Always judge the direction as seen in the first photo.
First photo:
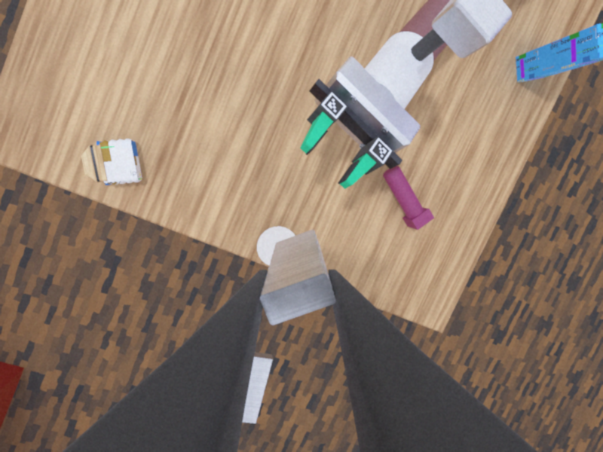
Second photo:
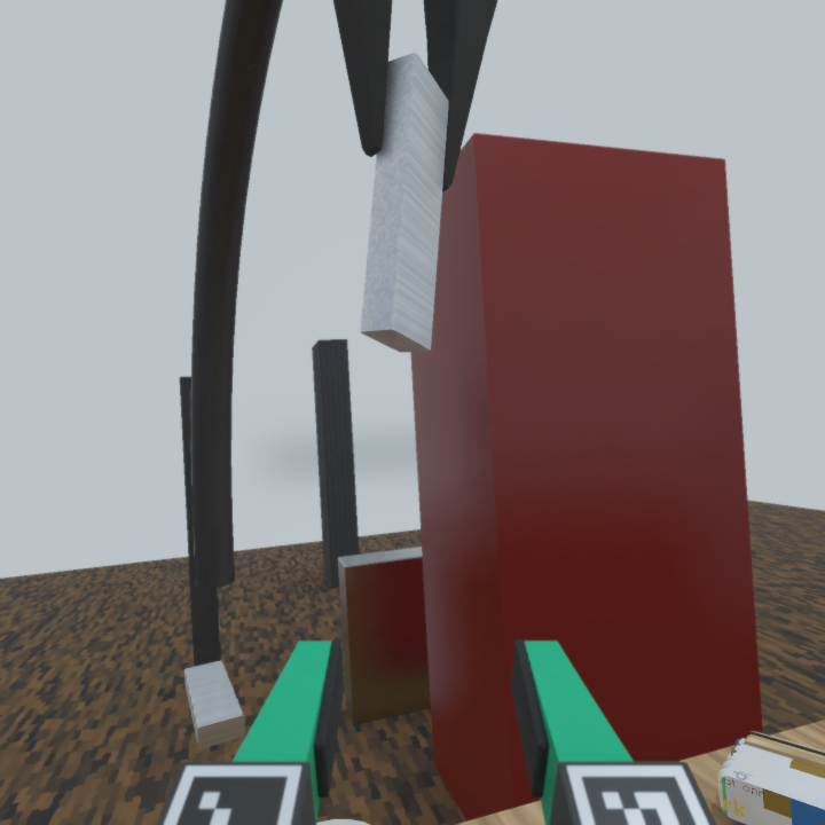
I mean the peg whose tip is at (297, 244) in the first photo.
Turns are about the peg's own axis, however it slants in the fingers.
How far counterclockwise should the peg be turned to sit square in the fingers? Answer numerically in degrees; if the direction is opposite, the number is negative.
-20
